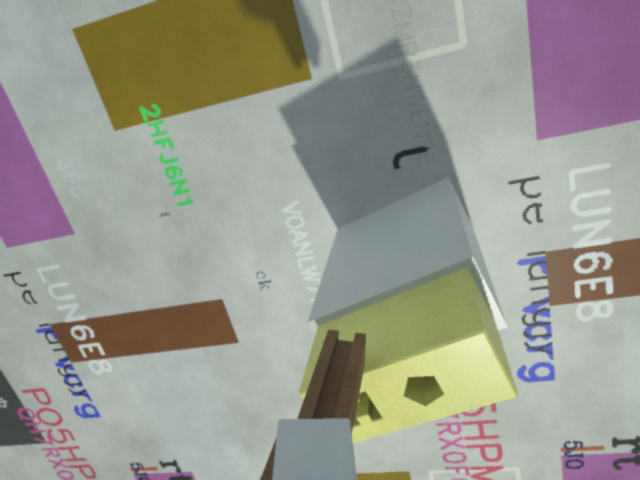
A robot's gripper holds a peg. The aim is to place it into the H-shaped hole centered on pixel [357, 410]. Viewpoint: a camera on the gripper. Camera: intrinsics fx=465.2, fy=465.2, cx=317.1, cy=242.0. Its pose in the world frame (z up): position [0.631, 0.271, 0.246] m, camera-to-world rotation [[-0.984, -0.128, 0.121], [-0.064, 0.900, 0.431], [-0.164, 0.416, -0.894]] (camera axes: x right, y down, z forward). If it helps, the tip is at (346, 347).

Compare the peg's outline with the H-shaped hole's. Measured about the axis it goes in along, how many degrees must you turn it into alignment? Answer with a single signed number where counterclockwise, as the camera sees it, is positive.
+30 degrees
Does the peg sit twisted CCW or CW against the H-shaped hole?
It sits twisted 30° CW.
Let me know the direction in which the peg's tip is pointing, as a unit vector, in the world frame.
[-0.05, 0.05, -1.00]
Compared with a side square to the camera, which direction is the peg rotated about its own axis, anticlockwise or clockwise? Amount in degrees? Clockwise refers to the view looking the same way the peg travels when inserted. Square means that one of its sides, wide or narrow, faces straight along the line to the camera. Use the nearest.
Anticlockwise, 11 deg
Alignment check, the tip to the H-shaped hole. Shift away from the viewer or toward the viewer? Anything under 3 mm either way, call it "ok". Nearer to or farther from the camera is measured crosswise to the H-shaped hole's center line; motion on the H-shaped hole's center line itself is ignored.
Away
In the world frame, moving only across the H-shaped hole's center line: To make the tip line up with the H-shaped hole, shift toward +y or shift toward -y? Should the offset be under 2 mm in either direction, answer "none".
+y
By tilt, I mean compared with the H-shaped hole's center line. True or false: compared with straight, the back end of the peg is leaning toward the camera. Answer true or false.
true
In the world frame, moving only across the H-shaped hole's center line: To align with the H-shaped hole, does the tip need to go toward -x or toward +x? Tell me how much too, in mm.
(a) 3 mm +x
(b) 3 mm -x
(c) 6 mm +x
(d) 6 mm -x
d
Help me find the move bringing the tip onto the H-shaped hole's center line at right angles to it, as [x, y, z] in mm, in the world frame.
[-5.7, 25.5, 0.0]
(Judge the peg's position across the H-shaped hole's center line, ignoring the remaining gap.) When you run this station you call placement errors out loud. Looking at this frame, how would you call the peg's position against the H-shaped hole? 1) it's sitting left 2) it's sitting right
1
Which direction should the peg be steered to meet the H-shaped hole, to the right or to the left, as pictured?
It should be steered to the right.
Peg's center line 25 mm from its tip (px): (331, 404)
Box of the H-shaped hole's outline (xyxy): [334, 393, 380, 426]
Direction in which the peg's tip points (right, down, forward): [0.21, -0.36, 0.91]
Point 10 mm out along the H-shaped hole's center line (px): (354, 434)
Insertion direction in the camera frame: [0.16, -0.42, 0.89]
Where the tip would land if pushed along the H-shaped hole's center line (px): (347, 343)
